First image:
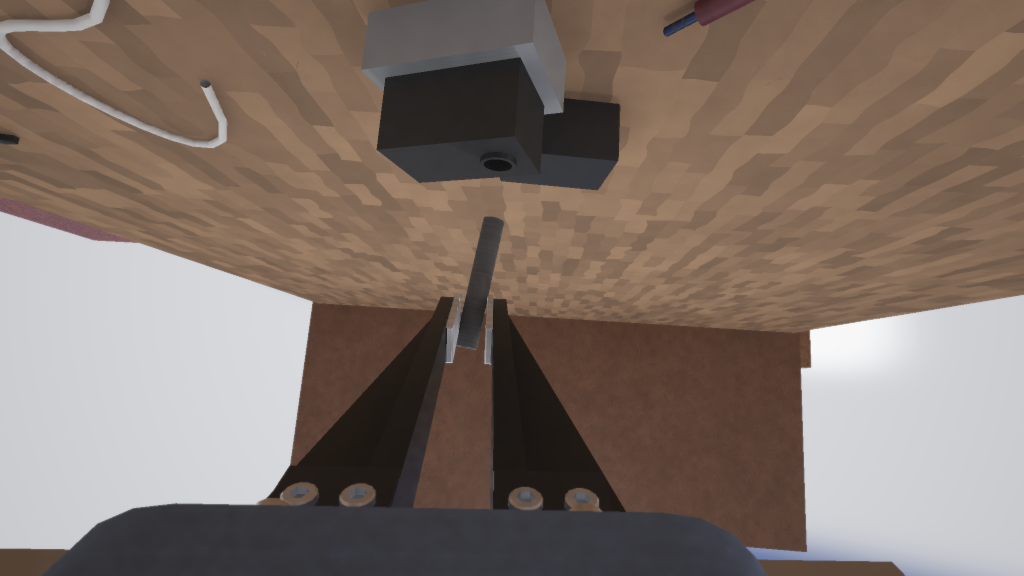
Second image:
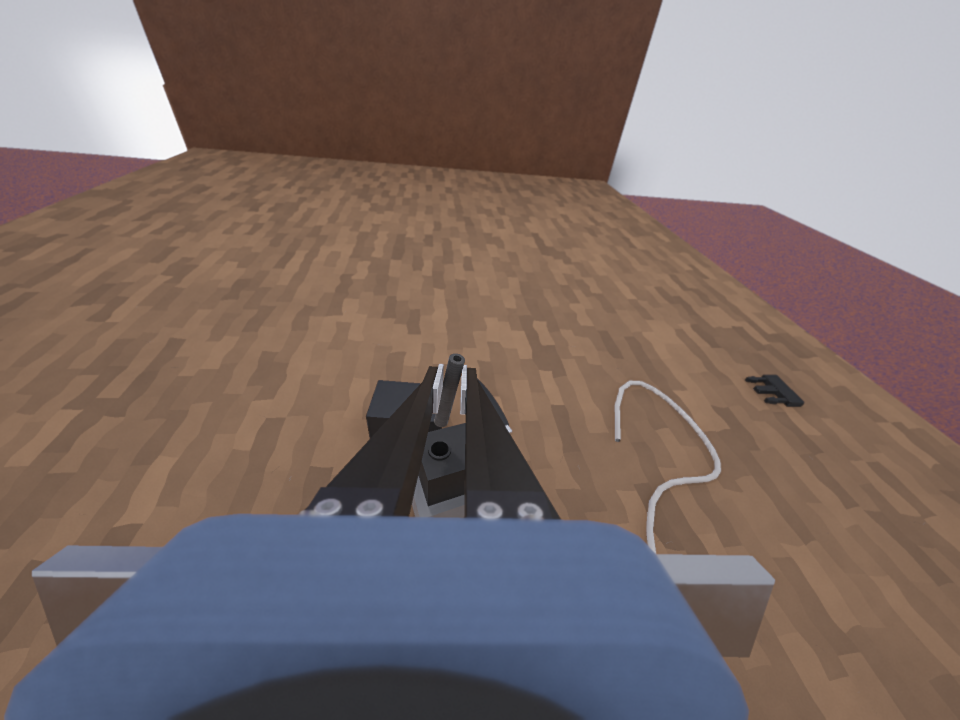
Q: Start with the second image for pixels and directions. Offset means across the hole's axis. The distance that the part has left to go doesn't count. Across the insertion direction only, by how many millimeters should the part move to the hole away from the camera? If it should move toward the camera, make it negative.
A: -4 mm

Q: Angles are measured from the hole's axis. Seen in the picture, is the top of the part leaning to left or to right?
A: right
